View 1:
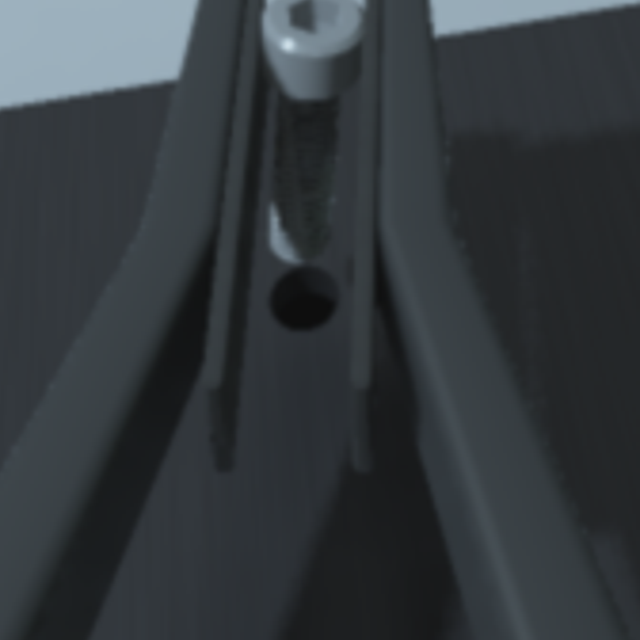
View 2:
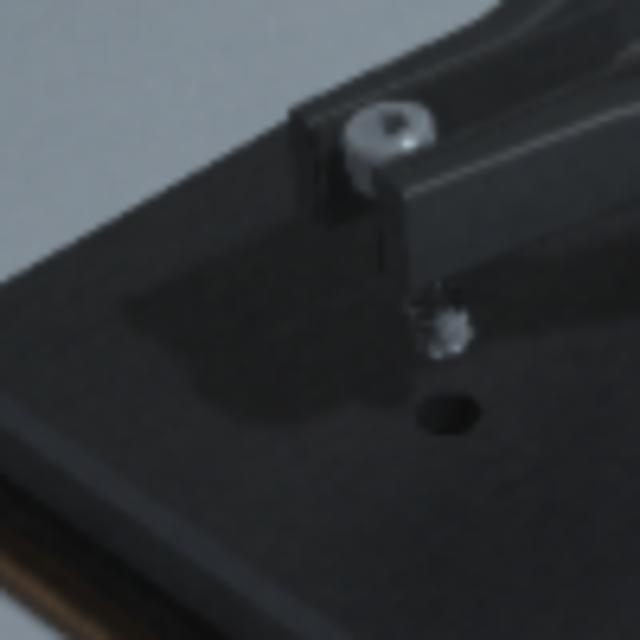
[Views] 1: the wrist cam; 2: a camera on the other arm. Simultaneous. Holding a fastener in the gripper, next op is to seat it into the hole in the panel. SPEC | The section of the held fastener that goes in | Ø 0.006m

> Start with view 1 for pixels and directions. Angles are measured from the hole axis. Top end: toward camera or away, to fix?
toward
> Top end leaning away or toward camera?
away
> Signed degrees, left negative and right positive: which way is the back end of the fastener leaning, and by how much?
+9°
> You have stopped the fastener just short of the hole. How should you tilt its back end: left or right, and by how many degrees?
Left, 9°
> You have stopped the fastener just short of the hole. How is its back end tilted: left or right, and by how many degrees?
Right, 9°
